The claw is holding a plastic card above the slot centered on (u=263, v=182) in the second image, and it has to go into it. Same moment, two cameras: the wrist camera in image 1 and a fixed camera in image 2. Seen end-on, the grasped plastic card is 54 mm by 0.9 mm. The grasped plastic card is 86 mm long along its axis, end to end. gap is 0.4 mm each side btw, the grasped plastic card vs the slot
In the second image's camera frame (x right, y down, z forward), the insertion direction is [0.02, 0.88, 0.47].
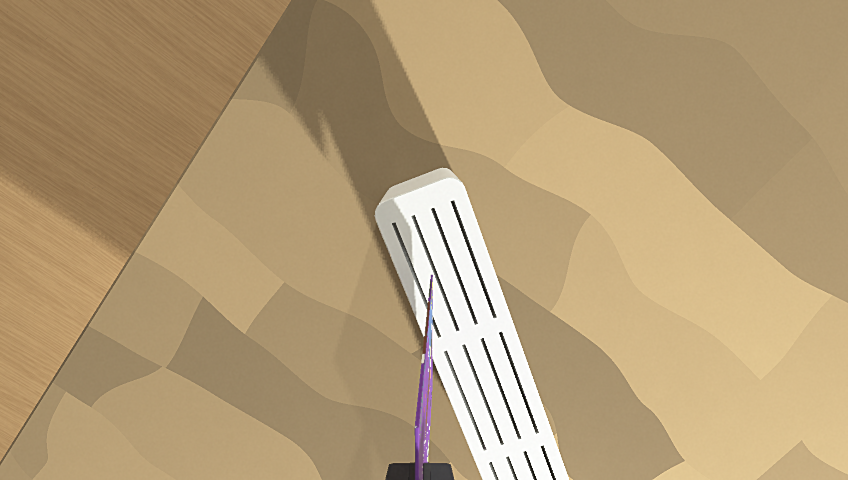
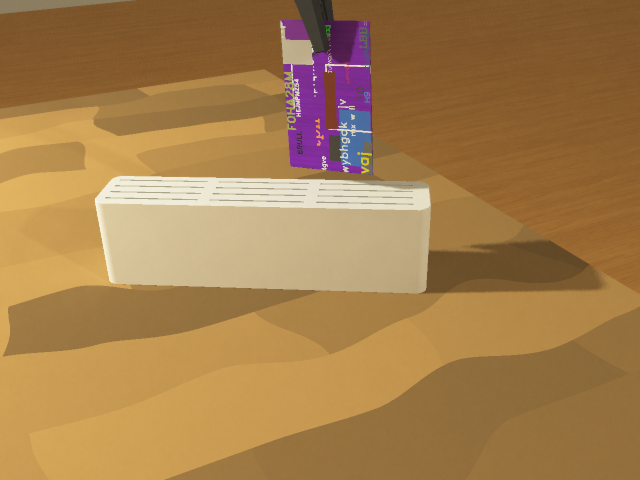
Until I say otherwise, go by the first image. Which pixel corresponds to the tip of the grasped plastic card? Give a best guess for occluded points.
(431, 334)
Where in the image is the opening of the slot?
(465, 402)
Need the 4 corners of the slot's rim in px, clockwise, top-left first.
(444, 352), (447, 351), (486, 448), (483, 449)
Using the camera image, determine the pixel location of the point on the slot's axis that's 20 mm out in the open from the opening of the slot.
(470, 431)
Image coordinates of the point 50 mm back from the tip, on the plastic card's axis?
(425, 416)
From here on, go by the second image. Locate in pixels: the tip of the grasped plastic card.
(330, 170)
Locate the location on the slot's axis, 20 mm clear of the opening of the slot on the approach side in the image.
(261, 151)
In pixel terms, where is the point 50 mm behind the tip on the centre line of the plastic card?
(326, 86)
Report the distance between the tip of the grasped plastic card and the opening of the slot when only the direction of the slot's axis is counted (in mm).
7.9 mm
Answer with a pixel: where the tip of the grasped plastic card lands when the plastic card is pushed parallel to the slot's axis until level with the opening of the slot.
(330, 182)
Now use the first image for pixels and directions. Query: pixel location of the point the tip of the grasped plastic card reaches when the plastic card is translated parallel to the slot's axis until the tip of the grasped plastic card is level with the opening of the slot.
(431, 326)
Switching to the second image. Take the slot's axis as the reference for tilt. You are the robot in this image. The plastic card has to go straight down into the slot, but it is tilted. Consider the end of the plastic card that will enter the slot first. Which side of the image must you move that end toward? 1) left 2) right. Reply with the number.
1
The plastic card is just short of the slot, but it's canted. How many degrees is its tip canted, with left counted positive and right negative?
-2°
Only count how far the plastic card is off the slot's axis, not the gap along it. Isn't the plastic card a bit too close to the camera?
Yes
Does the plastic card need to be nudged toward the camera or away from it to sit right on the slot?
Away from it
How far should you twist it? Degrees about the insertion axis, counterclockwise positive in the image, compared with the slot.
+21
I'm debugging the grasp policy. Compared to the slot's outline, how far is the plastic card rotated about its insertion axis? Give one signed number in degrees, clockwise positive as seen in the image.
21°
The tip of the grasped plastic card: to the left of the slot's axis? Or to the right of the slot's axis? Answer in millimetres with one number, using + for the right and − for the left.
40.4
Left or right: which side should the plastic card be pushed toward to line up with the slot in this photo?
left
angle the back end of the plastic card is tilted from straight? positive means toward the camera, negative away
-5°
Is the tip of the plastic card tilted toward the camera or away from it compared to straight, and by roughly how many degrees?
Toward the camera, 5°
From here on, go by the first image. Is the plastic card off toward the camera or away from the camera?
toward the camera
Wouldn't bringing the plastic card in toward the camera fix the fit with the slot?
No
